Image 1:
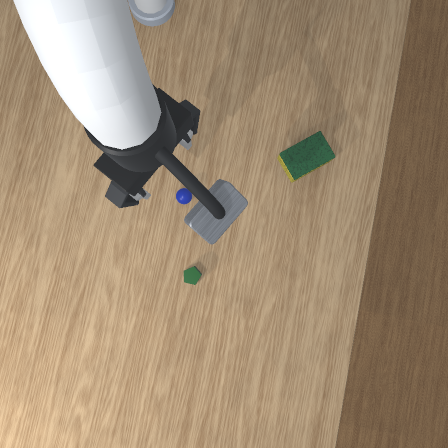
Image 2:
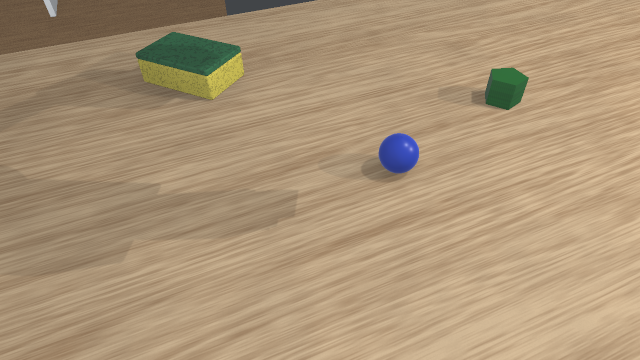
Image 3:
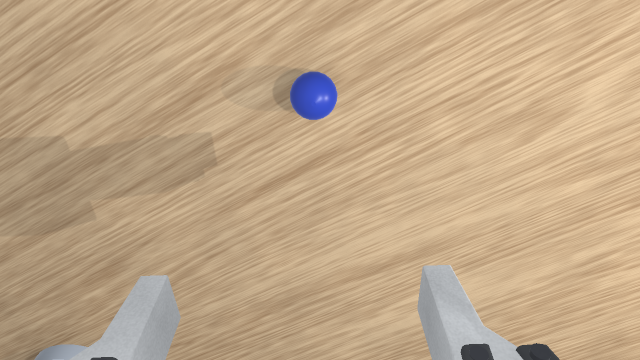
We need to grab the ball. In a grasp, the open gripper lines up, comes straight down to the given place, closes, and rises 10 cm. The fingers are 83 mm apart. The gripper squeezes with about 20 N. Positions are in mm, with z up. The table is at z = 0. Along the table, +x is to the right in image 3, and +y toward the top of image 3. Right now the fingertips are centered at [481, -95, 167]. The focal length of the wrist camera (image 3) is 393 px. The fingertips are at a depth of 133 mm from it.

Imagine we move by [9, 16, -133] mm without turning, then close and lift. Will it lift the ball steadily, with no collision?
No

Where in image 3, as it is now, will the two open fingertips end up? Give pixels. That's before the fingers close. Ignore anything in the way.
[251, 112] and [386, 107]

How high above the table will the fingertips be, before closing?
34 mm
